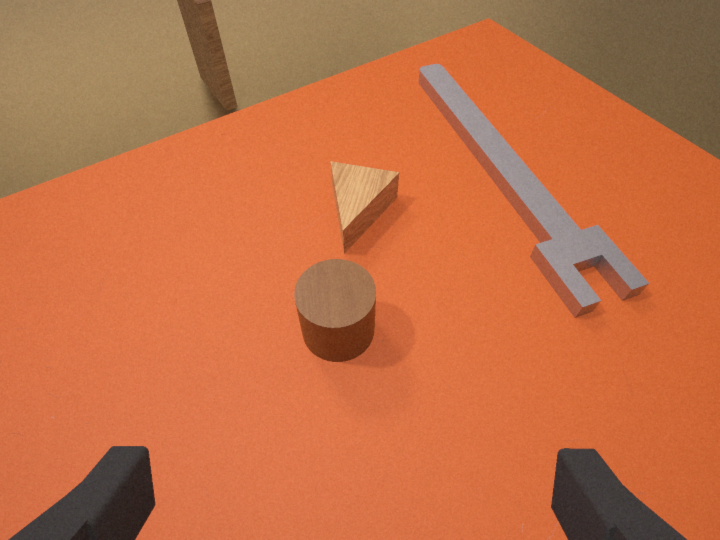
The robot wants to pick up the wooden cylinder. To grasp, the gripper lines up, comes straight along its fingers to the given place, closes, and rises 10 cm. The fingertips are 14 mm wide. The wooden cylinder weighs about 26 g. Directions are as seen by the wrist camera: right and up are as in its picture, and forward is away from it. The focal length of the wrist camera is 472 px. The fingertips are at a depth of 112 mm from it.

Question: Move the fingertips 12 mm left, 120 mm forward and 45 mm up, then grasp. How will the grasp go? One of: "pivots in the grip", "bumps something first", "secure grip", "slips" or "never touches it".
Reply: secure grip

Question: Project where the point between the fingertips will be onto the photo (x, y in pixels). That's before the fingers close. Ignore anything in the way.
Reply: (332, 279)

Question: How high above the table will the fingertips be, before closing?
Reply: 34 mm

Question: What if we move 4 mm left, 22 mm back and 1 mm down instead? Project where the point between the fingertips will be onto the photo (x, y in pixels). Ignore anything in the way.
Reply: (328, 531)

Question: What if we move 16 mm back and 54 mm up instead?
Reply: (351, 249)

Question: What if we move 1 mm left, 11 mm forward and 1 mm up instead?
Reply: (349, 455)

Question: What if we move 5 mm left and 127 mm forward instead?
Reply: (346, 367)

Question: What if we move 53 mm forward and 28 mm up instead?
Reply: (355, 329)

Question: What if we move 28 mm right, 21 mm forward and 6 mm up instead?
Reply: (451, 425)
